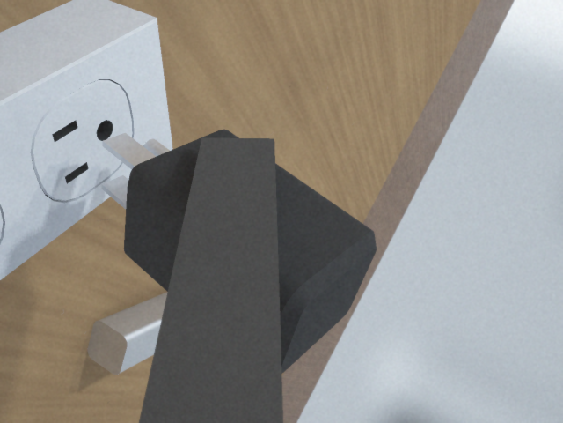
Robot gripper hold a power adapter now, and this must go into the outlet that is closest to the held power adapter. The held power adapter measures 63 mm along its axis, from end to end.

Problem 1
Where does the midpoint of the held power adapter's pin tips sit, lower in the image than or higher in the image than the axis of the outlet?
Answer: Higher
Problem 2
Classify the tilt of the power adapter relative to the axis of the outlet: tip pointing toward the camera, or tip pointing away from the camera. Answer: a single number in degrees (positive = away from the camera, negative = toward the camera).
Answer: 1
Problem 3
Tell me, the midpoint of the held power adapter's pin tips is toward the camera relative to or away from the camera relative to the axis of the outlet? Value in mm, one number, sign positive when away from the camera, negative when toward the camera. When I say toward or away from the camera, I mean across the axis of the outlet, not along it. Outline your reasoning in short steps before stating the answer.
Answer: Tip at (129, 153), outlet at (87, 142)
Gap along the axis ≈ 10.4 mm
Pushed straight in, it lands at (98, 138)
Its miss has a component of 8.7 px away from the camera
Scale that way ≈ 2.8 px/mm
Offset = 8.7 / 2.8 = 3.1 mm
Answer: 3.1
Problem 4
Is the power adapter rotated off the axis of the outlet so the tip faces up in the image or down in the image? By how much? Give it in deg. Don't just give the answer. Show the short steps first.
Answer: Tip at (129, 153)
50 mm back along its center line: (281, 273)
If it were straight, that would be at (304, 239)
The difference has a component of 40.7 px down in the image
At about 4.74 px/mm, that's 40.7 / 4.74 = 8.6 mm
Its rear end leans asin(8.6 / 50) = 10° that way, so its tip points up in the image
Answer: Up, 10°
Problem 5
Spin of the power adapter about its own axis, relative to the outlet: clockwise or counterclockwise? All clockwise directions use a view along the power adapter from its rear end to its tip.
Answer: Clockwise
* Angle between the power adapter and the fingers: 51°
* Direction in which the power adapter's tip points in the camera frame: [-0.74, -0.55, 0.38]
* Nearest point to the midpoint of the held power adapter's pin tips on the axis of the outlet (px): (118, 157)
